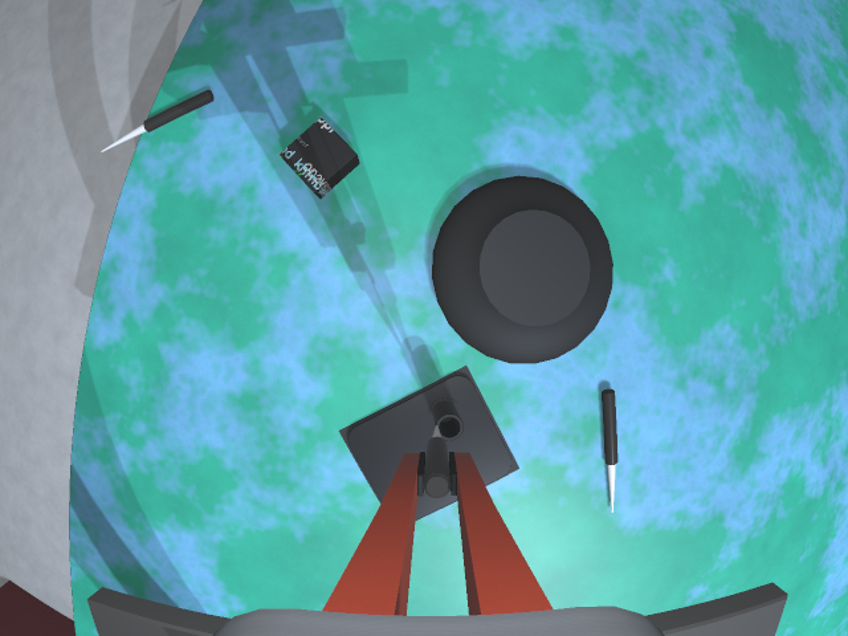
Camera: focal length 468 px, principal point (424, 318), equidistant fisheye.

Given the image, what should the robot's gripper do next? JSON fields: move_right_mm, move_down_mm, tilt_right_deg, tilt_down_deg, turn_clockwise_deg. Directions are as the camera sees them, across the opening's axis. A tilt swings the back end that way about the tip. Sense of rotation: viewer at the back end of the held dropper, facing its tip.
{"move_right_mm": 7.0, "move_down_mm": 0.7, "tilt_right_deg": 3, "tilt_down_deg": 0, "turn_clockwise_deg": 0}
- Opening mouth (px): (449, 427)
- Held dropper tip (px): (436, 426)
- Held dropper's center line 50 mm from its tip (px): (437, 451)
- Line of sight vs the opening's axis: 14 degrees
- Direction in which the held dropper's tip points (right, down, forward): [0.03, 0.01, 1.00]
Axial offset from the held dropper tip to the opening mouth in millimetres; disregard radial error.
Unclear when looking along the axis: about 0 to 13 mm. A look from the side would help.
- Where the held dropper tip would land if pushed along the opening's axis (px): (436, 426)
